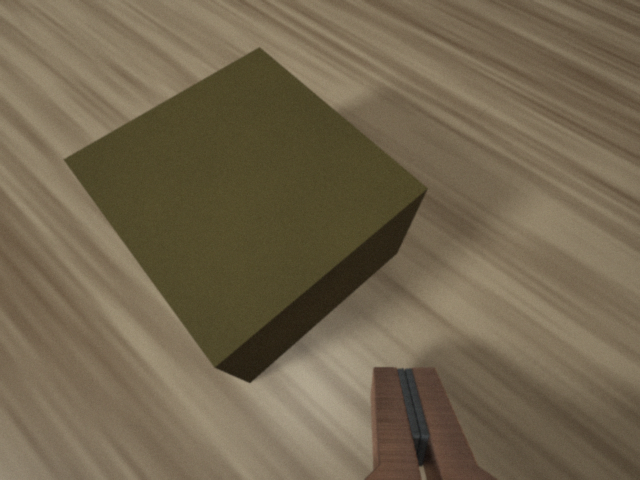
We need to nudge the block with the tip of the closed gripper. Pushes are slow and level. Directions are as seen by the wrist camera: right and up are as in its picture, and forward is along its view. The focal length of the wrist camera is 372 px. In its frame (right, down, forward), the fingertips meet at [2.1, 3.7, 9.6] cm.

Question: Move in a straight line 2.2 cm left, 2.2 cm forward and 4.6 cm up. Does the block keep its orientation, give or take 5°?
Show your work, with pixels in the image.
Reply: The push goes from [402, 382] to [317, 210].
In the image, it goes mostly up.
The center of mass is at [254, 213]. Projected to the push's height, it's at [259, 226].
The push's line passes right of the center of mass.
Pushing up, right of the center of mass, turns it counterclockwise.
Answer: No
